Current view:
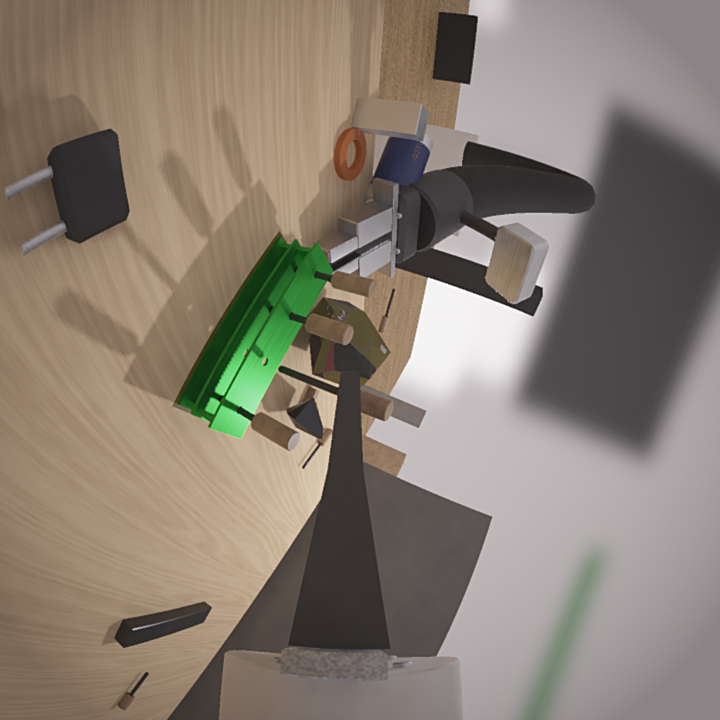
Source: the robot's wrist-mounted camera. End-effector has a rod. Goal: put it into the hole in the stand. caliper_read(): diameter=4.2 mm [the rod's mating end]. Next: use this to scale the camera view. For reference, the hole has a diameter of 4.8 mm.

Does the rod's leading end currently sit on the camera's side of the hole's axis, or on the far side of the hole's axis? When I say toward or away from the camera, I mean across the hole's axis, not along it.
far side
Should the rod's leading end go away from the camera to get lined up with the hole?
no
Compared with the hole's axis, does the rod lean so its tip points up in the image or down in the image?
down
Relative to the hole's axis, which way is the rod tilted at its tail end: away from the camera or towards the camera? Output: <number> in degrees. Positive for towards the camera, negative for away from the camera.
1.4
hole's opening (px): (265, 362)
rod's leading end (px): (279, 368)
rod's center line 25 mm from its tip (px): (316, 383)
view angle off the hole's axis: 52.2°
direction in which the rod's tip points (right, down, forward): [-0.87, -0.29, 0.40]
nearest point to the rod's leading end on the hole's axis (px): (273, 365)
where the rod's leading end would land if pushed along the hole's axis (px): (270, 364)
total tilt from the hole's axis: 2.2°
